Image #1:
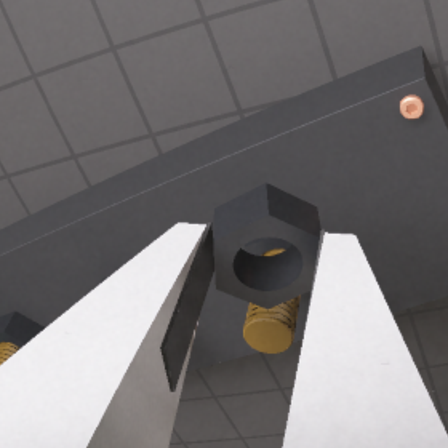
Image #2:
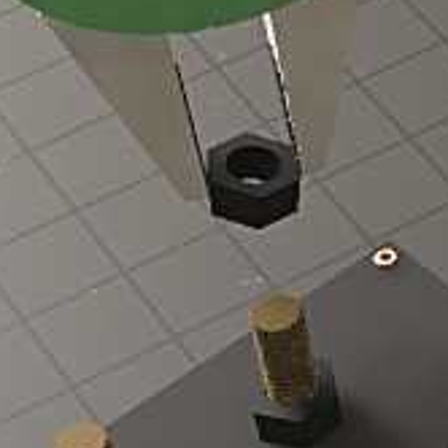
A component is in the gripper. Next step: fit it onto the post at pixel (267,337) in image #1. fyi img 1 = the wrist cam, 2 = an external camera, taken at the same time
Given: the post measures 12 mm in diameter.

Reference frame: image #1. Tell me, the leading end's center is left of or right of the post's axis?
left

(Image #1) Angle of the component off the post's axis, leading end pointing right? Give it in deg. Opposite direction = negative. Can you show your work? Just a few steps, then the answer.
Leading end at [265, 230]
10 mm back along its center line: [268, 264]
If it were straight, that would be at [257, 263]
The difference has a component of 10.8 px right
At about 5.58 px/mm, that's 10.8 / 5.58 = 1.9 mm
Its rear end leans asin(1.9 / 10) = 11° that way, so its leading end points left
Answer: -11

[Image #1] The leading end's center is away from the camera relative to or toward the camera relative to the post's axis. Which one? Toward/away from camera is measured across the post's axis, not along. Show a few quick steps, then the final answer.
Image #1: leading end at [265, 230], post at [267, 337]
Image #2: leading end at [252, 198], post at [275, 312]
Let g be the gap along the axis, d the offset away from image #1's camera, and s the offset to the right in image #1
s ≈ -5.2 mm
In image #1 it looks -19.8 mm out along the axis: 0.73 g + 0.68 d + 0.02 s = -19.8
In image #2 it looks 26.5 mm out along the axis: 0.7 g - 0.7 d - 0.12 s = 26.5
Solving: g = 3.9 mm, d = -33.1 mm
Answer: toward
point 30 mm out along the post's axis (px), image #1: [247, 445]
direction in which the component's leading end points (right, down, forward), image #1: [-0.17, -0.56, 0.81]
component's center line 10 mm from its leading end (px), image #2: [253, 164]
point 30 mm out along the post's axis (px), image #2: [253, 215]
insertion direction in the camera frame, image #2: [0.01, 0.66, 0.75]
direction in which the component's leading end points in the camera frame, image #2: [-0.18, 0.69, 0.70]
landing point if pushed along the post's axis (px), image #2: [254, 210]
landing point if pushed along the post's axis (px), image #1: [268, 218]

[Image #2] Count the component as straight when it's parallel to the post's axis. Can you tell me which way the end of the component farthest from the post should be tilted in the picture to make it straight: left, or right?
Left

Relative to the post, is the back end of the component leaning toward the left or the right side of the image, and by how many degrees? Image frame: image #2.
Toward the right side, 11 degrees
